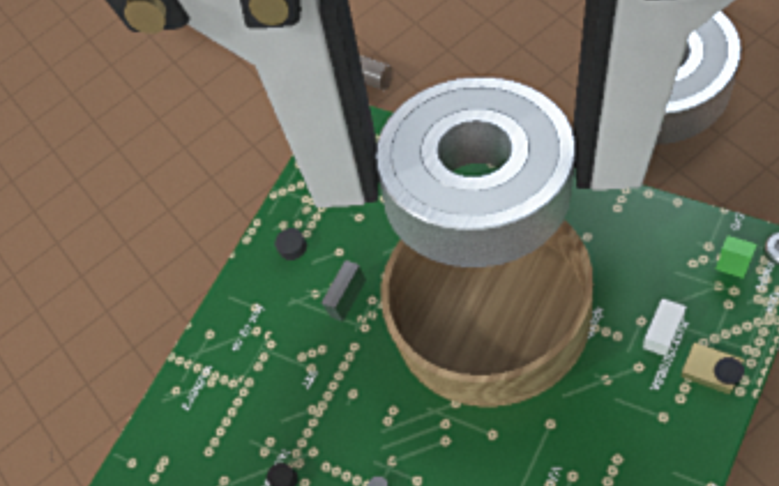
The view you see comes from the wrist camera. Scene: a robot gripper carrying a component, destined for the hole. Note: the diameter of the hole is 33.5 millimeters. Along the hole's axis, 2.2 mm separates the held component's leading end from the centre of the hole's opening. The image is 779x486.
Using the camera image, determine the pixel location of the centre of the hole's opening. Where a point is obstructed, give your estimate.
(484, 284)
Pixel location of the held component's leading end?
(476, 190)
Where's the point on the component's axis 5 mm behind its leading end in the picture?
(475, 170)
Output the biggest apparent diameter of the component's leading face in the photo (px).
187
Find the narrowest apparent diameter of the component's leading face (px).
145
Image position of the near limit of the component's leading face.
(494, 265)
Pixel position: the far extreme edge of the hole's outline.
(467, 203)
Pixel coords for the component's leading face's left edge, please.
(384, 205)
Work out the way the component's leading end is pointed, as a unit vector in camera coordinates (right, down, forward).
[0.06, 0.43, 0.90]
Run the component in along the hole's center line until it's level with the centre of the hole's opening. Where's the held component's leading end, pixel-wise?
(478, 198)
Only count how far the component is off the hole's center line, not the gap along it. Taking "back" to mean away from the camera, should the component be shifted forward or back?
forward
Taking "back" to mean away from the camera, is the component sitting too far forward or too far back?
too far back
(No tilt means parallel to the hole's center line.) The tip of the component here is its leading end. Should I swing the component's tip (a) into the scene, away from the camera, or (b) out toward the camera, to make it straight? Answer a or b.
a
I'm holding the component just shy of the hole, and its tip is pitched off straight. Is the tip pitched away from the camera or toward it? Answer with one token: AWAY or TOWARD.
TOWARD
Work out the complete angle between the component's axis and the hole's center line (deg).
7
